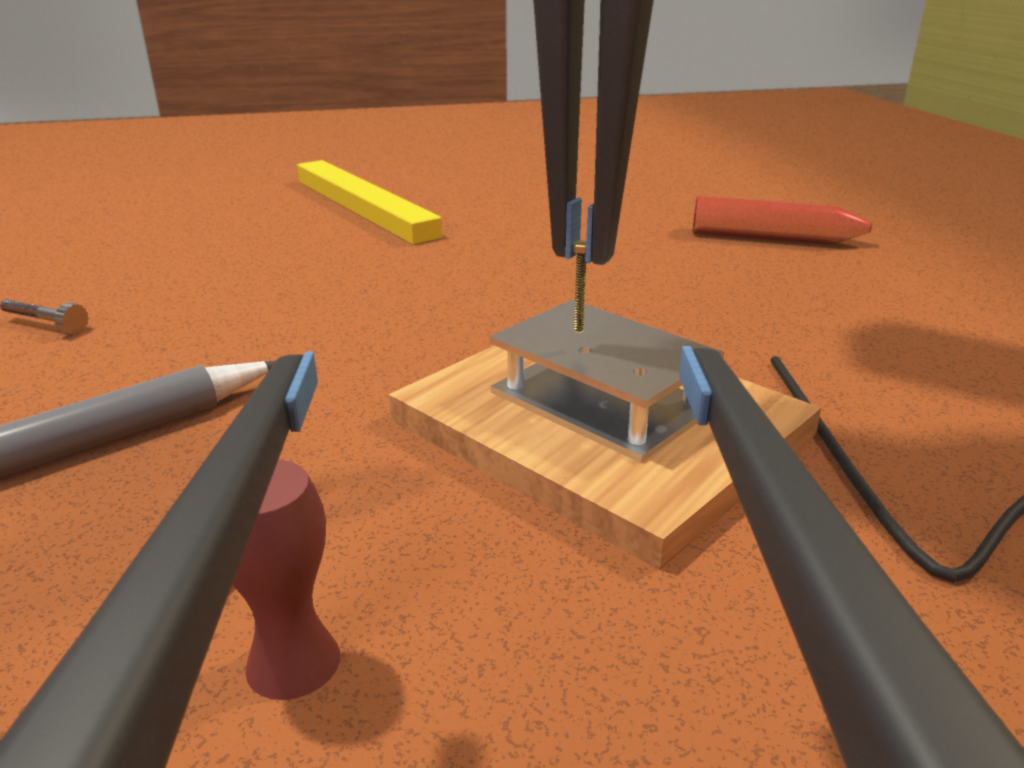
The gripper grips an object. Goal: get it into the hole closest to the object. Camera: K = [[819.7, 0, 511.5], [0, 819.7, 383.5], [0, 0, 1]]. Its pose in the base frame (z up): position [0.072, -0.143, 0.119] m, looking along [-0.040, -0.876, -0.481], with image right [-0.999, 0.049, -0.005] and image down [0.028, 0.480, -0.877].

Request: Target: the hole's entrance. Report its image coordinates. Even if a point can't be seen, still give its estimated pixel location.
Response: (584, 350)

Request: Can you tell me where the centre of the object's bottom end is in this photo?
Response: (578, 330)

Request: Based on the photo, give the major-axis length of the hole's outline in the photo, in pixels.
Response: 15 px

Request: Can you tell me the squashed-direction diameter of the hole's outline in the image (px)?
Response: 6 px

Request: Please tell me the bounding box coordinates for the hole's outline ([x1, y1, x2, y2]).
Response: [577, 347, 591, 353]

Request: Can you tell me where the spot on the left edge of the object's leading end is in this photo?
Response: (573, 330)

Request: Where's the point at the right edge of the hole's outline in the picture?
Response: (591, 350)

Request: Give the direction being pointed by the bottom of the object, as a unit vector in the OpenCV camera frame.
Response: [0.01, 0.88, 0.48]

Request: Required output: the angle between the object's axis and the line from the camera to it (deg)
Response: 65°

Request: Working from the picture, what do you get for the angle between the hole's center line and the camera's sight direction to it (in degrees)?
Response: 64°

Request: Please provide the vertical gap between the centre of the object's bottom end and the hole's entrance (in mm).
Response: 6 mm

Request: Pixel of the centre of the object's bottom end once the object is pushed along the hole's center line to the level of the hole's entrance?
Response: (577, 348)

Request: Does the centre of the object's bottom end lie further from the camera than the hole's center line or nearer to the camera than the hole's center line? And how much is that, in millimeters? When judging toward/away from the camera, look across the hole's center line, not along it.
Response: further, 1 mm

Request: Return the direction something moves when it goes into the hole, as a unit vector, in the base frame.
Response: [0.00, 0.00, -1.00]

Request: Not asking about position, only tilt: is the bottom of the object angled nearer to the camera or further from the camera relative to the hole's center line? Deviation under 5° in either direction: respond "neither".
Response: neither

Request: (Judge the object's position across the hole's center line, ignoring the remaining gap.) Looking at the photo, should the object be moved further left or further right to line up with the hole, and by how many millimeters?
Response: Further right, 2 mm

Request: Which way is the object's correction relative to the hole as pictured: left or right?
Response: Right

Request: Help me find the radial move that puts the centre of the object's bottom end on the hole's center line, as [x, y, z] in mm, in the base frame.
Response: [-1.8, 1.1, 0.0]
